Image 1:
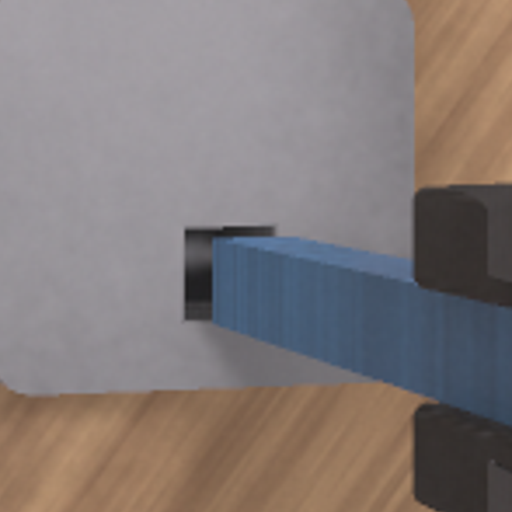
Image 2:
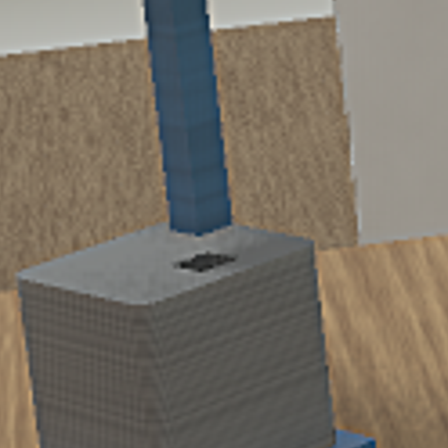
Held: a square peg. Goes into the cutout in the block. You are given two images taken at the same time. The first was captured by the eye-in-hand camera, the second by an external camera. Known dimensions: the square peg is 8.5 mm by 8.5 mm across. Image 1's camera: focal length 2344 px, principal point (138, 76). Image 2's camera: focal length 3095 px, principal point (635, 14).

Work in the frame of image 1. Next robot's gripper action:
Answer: It's lined up and straight, so push it straight in.
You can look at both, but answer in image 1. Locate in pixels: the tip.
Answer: (253, 280)
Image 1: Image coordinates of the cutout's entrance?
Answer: (230, 273)
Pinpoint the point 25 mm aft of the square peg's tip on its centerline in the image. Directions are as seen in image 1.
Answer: (342, 303)
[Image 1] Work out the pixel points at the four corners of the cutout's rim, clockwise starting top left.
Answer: (186, 228), (274, 226), (274, 318), (186, 321)
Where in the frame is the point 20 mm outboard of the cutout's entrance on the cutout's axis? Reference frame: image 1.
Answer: (295, 290)
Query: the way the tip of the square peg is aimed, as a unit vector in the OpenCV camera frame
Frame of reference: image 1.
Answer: [-0.27, 0.00, 0.96]
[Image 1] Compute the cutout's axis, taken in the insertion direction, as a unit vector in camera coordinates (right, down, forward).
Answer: [-0.27, 0.00, 0.96]
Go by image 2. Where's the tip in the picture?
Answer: (201, 227)
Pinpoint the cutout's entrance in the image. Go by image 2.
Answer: (204, 261)
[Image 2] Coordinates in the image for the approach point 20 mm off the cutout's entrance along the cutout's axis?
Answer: (192, 161)
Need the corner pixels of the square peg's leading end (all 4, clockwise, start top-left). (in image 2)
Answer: (170, 230), (204, 219), (233, 224), (199, 236)
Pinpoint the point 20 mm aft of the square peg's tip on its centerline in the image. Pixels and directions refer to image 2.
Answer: (190, 127)
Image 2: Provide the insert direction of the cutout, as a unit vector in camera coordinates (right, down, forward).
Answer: [0.08, 0.97, 0.22]
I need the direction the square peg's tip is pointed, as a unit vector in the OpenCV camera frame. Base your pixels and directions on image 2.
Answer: [0.08, 0.97, 0.22]
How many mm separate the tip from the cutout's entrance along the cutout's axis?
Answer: 6.7 mm
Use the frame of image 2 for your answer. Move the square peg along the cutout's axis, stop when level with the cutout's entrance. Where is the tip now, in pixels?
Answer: (206, 261)
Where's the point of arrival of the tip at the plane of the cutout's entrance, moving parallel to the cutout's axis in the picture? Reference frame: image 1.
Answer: (232, 274)
